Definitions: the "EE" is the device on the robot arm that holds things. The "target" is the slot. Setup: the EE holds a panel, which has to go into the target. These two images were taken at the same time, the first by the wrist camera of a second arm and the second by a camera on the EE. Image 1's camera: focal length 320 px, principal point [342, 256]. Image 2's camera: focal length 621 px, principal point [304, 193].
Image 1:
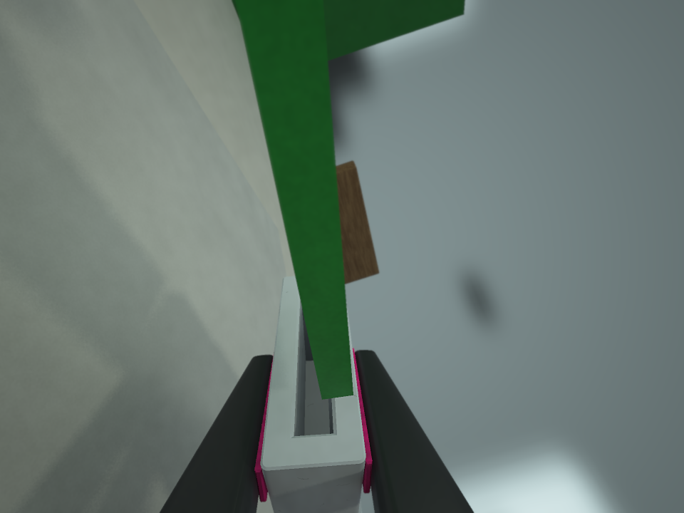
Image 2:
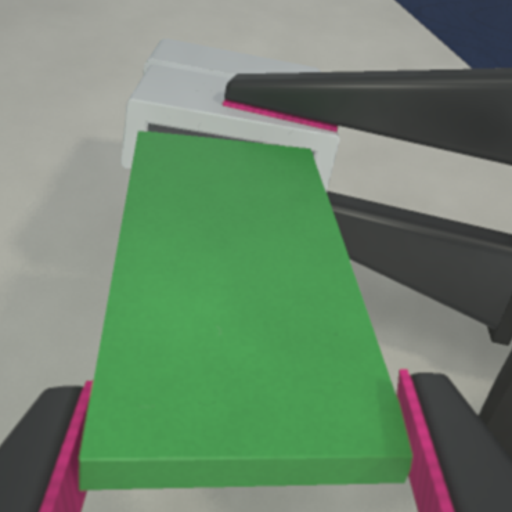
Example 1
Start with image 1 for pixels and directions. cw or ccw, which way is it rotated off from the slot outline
ccw
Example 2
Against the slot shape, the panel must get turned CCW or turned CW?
CW
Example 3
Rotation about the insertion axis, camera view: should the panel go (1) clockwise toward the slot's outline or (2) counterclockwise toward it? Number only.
1
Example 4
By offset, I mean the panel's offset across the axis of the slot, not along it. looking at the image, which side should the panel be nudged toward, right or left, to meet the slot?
left
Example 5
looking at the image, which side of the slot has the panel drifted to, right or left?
right
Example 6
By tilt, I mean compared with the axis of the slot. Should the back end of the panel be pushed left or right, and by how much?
Right, 4.9°
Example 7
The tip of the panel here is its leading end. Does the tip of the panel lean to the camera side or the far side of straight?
It leans to the far side, by 5.7°.
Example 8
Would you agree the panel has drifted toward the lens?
No
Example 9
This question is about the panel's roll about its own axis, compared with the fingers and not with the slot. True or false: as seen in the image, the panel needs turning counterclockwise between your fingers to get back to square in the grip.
True
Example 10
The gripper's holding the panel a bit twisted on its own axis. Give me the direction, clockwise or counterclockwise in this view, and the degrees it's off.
Clockwise, 9.4°
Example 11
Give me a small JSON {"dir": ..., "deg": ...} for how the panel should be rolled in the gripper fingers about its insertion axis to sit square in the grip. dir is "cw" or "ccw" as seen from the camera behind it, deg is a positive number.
{"dir": "ccw", "deg": 9.4}
